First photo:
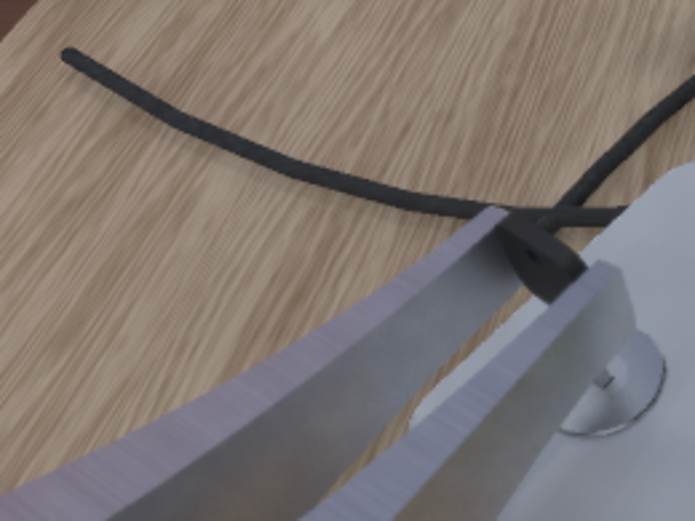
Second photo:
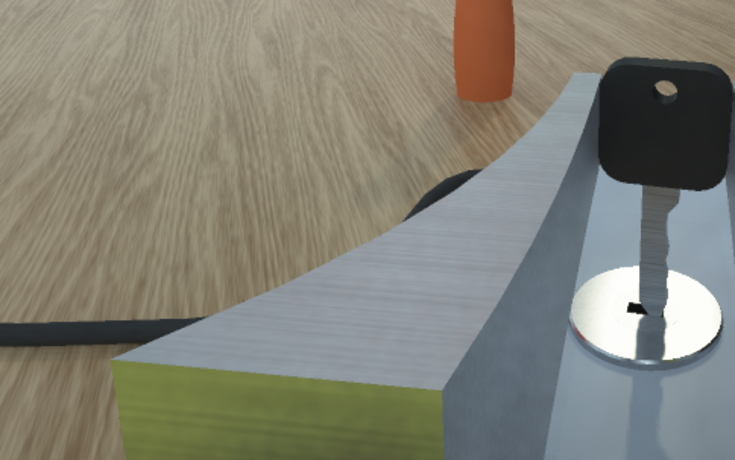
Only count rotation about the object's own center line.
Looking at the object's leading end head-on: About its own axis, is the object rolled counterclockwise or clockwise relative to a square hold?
counterclockwise
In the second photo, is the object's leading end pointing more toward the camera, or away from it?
away
